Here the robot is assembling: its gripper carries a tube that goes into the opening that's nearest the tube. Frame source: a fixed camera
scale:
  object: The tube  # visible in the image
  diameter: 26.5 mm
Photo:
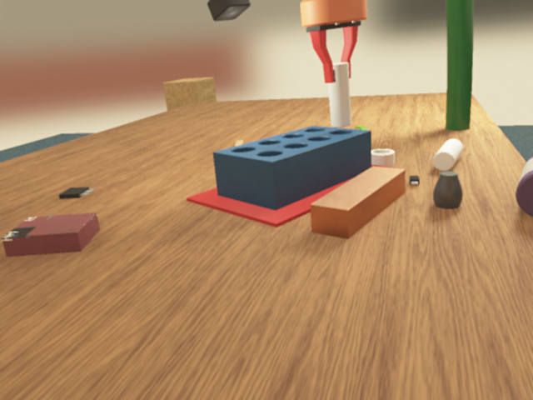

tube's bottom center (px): (341, 125)
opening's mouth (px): (340, 132)
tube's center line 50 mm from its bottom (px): (339, 86)
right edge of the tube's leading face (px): (350, 124)
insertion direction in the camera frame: [0.07, 0.95, 0.32]
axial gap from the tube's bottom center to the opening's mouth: 8 mm
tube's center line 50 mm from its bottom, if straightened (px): (340, 86)
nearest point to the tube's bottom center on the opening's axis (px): (340, 126)
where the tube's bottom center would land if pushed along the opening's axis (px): (341, 131)
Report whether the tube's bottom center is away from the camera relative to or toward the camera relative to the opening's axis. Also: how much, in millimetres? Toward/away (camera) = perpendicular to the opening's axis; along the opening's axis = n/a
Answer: Can't tell exactly from this view: probably between 13 mm toward and 16 mm away. A closer look or another angle would help.
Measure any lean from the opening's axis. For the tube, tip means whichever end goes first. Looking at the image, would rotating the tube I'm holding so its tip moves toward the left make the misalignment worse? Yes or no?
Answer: No
